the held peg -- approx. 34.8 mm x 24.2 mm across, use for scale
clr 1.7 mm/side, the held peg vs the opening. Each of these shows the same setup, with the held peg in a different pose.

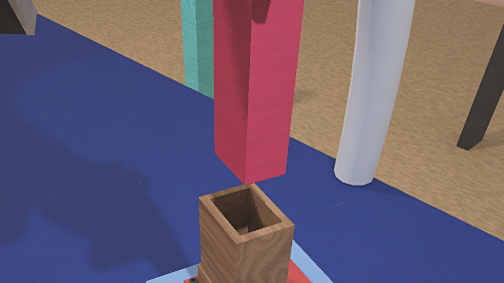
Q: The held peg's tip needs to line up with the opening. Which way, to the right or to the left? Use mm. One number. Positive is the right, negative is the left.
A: -0.9

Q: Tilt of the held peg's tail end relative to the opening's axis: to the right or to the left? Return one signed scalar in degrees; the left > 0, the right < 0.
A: 0.0

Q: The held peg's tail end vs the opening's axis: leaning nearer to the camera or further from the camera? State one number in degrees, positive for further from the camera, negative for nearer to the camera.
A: 0.1

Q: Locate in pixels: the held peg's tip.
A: x=249, y=164

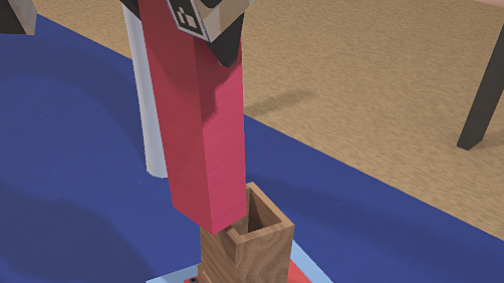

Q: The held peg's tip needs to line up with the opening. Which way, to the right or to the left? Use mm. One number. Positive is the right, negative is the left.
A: 20.4

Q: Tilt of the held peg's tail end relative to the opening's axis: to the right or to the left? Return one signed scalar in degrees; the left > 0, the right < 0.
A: 3.6

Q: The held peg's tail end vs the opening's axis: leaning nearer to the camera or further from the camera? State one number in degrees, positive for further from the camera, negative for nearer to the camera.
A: -1.2

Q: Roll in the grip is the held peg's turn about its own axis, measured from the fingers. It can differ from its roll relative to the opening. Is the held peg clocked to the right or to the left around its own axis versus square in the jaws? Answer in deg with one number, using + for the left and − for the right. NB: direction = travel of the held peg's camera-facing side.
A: 1.7

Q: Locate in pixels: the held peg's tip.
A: x=209, y=211

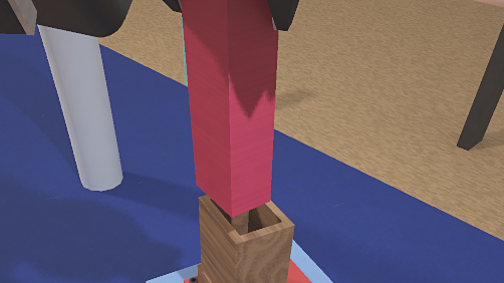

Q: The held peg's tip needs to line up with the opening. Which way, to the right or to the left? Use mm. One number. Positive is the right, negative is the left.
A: 7.4

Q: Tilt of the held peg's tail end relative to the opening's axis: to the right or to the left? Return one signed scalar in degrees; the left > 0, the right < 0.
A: 1.9

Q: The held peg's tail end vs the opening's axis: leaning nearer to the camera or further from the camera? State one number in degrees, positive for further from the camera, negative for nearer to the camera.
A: -1.1

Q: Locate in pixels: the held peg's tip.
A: x=232, y=194

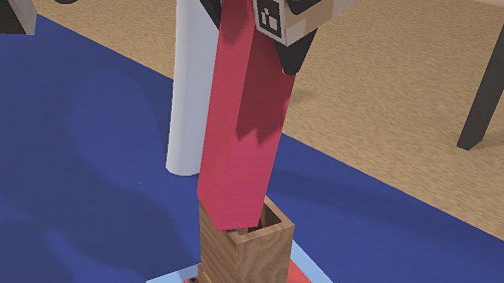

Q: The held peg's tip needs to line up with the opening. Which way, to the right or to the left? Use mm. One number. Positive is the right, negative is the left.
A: 11.1

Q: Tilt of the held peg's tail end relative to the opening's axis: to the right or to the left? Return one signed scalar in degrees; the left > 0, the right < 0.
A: -8.7

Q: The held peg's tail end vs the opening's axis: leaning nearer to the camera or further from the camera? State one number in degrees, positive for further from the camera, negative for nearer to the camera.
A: 2.3

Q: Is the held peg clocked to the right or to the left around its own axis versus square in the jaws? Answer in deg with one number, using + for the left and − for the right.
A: 16.1

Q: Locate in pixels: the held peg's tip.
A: x=226, y=211

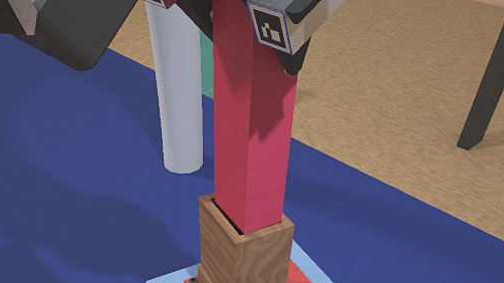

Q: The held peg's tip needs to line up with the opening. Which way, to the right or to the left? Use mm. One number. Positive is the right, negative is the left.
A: -1.2

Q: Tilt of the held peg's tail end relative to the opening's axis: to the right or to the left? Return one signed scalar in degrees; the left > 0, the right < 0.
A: 0.0

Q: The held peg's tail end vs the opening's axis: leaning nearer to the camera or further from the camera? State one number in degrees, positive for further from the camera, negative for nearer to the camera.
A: 0.0

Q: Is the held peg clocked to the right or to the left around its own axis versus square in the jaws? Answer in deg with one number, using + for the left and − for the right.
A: 15.4

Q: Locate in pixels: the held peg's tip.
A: x=247, y=212

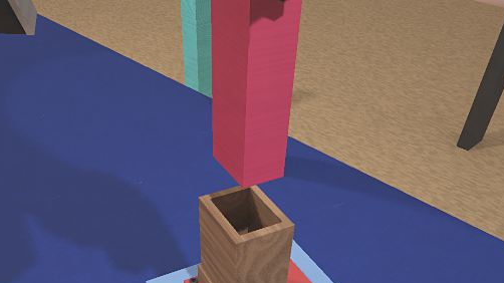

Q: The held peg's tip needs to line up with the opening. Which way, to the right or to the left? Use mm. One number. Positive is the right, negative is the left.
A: 0.0

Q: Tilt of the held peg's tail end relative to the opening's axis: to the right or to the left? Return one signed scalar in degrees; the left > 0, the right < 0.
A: 0.0

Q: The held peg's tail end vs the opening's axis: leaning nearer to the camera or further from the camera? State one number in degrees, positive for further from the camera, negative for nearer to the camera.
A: 0.0

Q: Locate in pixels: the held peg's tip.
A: x=247, y=167

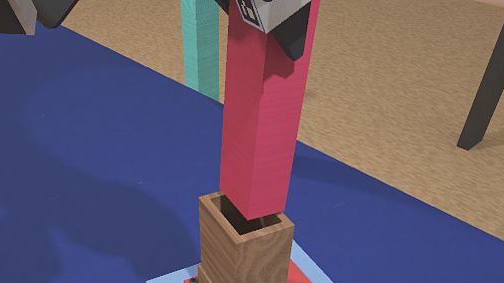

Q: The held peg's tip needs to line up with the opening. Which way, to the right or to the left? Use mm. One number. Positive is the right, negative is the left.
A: -3.1

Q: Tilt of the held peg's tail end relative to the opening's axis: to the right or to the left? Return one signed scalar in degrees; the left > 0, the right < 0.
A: -2.7

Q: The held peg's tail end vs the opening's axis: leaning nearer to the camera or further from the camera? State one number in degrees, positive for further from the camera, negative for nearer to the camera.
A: 1.6

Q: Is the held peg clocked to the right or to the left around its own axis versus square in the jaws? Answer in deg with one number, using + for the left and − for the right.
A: -0.1

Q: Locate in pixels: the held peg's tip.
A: x=251, y=200
